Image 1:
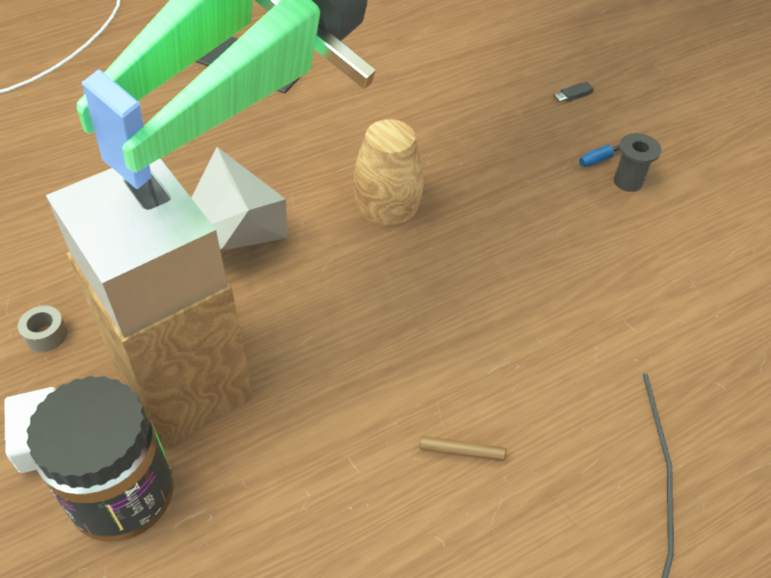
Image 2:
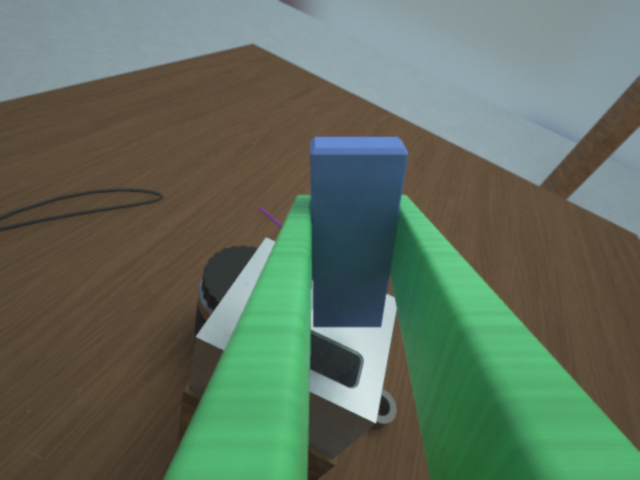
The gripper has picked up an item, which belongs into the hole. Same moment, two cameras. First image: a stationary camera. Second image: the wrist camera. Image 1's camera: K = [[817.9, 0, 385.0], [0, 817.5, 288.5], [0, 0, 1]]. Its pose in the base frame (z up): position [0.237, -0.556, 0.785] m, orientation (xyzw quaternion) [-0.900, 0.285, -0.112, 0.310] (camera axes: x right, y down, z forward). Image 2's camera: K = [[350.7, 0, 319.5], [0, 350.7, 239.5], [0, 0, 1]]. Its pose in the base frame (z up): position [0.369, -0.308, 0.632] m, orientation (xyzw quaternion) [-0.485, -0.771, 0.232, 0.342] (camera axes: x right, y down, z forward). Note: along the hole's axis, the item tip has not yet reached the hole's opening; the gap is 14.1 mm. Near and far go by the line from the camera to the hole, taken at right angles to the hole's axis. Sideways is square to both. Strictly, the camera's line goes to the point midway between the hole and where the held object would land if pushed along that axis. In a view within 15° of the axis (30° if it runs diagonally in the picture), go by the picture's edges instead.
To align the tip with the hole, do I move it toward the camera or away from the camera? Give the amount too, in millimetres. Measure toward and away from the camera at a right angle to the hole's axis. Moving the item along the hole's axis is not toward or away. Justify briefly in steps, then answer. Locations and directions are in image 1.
Image 1: tip at (127, 168), hole at (146, 188)
Image 2: tip at (346, 318), hole at (325, 355)
Let g be the gap along the axis, d the offset away from image 1's camera, and s the offset to the right in image 1
s ≈ -5.6 mm
In image 1 it looks 9.5 mm out along the axis: 0.73 g + 0.68 d + 0.01 s = 9.5
In image 2 it looks -1.0 mm across the axis (right is positive): 1.0 d - 0.02 s = -1.0
Solving: g = 14.1 mm, d = -1.1 mm
Final answer: 1.1 mm away
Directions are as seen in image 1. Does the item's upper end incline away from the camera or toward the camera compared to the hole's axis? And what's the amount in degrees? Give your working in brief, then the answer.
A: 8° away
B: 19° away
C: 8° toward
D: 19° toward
If it were straight, the item would be seen about 49° from end-on
It's seen about 30° from end-on
Its upper end leans 49 - 30 = 19° toward the camera, so its tip points away from the camera
Final answer: D
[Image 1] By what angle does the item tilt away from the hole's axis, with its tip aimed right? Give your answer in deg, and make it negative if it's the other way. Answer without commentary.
-2
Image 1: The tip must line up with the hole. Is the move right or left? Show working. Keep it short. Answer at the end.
Tip at (127, 168), hole at (146, 188)
Gap along the axis ≈ 14.1 mm
Pushed straight in, it lands at (134, 193)
Its miss has a component of 13.4 px left
Scale that way ≈ 2.4 px/mm
Offset = 13.4 / 2.4 = 5.6 mm
Final answer: right
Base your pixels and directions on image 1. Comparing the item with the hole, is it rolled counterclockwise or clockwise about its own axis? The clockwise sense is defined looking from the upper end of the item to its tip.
counterclockwise
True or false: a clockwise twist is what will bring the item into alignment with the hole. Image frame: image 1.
True
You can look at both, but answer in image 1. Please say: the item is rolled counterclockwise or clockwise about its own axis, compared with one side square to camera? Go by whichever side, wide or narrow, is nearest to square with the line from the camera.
counterclockwise
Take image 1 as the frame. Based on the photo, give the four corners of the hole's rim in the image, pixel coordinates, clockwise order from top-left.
(122, 177), (147, 167), (171, 198), (146, 210)
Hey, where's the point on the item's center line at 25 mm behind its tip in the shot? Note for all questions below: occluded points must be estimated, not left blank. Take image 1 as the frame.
(120, 137)
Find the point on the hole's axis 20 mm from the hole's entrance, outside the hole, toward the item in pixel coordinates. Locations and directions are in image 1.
(137, 153)
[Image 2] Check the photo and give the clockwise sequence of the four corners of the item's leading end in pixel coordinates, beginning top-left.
(316, 310), (375, 310), (378, 327), (315, 327)
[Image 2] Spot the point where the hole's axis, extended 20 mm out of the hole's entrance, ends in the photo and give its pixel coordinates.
(348, 322)
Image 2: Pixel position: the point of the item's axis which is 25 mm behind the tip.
(350, 254)
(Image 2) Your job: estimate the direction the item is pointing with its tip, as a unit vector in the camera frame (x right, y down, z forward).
[0.00, 0.81, 0.58]
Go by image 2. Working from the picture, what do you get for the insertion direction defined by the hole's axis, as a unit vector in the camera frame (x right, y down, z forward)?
[-0.30, 0.69, 0.66]
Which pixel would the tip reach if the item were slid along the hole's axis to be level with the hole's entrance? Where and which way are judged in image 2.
(331, 341)
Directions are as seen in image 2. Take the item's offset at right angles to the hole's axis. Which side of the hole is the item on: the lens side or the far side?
the far side
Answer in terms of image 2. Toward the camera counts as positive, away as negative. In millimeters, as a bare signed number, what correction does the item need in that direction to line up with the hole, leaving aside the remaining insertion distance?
5.6
